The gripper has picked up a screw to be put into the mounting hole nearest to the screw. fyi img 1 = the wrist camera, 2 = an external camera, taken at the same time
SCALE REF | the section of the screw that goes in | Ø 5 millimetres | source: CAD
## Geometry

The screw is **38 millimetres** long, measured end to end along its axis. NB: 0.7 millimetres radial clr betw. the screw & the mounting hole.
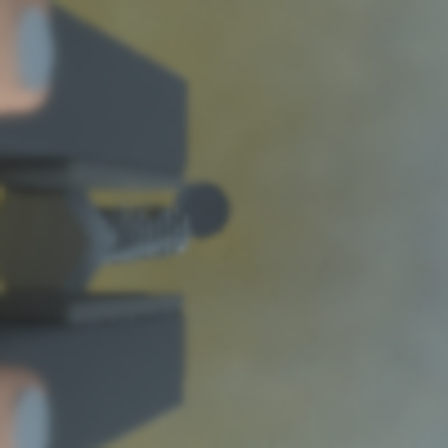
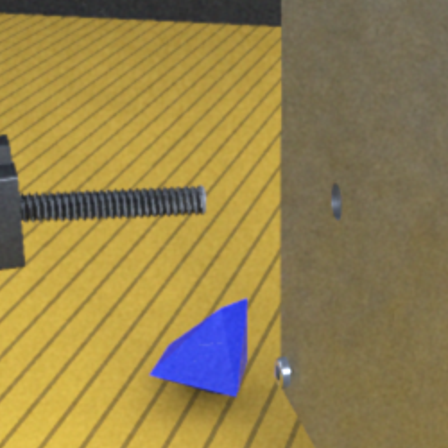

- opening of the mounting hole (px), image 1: (201, 209)
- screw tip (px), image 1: (165, 230)
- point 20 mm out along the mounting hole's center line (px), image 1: (146, 205)
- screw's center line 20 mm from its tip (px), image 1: (105, 235)
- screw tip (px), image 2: (203, 200)
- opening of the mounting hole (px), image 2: (336, 201)
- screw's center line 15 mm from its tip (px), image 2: (110, 204)
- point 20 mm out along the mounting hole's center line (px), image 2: (218, 210)
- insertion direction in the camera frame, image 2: [0.96, -0.07, 0.27]
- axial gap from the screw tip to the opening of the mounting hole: 23.0 mm
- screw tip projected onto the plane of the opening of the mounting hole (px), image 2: (340, 190)
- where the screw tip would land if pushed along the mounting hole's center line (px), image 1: (225, 232)
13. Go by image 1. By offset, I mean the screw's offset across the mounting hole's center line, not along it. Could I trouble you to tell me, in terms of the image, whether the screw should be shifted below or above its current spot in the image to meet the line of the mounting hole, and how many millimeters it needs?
Above, 2.5 mm
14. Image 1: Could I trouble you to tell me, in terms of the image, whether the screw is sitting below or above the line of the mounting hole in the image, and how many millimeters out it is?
Below, 2.5 mm
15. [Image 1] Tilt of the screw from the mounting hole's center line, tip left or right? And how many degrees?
2.2 degrees left
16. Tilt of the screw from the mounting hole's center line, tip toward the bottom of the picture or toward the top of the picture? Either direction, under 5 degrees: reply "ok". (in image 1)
ok
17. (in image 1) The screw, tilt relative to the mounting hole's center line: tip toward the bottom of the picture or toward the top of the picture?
up
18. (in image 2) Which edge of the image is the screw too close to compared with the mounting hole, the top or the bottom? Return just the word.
top
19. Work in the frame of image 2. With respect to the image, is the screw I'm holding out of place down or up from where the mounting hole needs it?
up
